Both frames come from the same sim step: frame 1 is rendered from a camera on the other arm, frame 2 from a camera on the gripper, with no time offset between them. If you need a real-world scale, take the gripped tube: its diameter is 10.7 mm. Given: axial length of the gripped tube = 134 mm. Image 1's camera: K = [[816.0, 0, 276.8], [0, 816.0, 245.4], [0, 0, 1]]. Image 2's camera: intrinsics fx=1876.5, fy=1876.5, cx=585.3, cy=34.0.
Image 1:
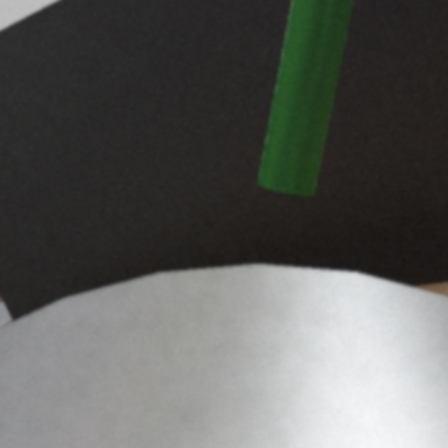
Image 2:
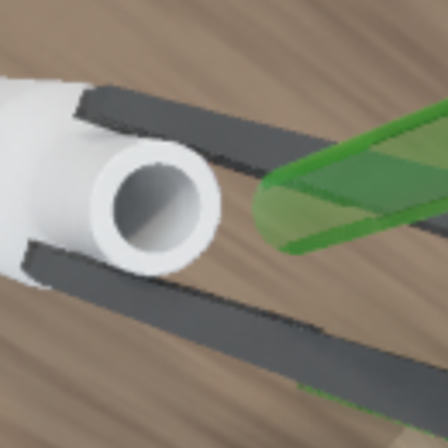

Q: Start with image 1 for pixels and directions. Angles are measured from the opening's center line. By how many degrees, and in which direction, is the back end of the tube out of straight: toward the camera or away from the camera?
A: 4.2°, away from the camera

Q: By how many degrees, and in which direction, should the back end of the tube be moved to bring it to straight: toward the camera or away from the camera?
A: 4.2°, toward the camera

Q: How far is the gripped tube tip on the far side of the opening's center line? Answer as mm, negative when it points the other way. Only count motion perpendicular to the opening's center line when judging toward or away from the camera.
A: -8.6
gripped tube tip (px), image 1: (285, 189)
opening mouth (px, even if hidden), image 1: (263, 292)
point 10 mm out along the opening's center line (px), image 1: (263, 245)
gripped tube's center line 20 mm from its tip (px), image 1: (306, 81)
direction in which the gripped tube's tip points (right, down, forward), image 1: [-0.19, 0.96, 0.20]
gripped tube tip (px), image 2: (295, 210)
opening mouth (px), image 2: (157, 208)
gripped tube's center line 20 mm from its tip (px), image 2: (359, 187)
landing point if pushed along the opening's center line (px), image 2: (229, 196)
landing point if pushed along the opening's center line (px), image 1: (285, 306)

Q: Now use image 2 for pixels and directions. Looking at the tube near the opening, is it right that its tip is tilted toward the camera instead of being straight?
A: No

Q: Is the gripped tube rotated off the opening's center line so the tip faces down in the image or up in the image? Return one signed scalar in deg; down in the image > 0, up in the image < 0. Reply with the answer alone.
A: 11.1

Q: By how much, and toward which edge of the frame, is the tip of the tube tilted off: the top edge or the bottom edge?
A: 11.1° toward the bottom edge
